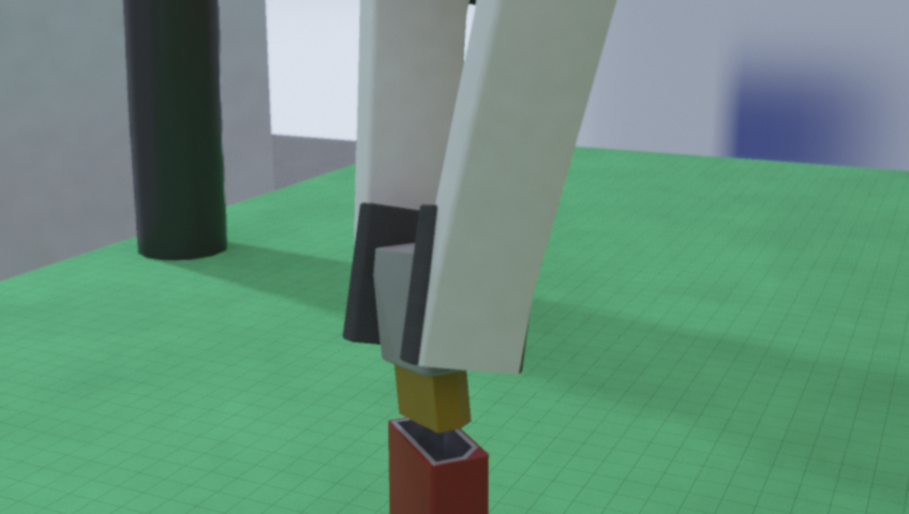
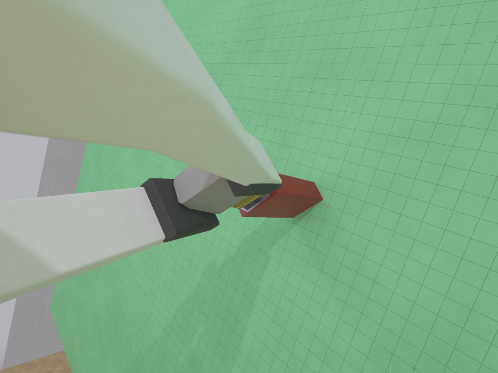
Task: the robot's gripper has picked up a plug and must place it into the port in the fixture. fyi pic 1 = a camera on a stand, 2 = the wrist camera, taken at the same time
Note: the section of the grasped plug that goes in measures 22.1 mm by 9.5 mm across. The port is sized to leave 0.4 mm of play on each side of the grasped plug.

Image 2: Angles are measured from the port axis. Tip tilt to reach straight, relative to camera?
8° toward the camera.

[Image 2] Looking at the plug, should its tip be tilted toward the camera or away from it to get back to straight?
toward

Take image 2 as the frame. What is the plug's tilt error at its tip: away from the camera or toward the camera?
The tip is off by 8° away from the camera.

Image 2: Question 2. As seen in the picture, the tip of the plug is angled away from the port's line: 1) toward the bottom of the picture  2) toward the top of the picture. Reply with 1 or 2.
1

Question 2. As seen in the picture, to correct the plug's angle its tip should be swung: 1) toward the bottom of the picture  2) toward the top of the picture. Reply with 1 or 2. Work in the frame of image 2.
2
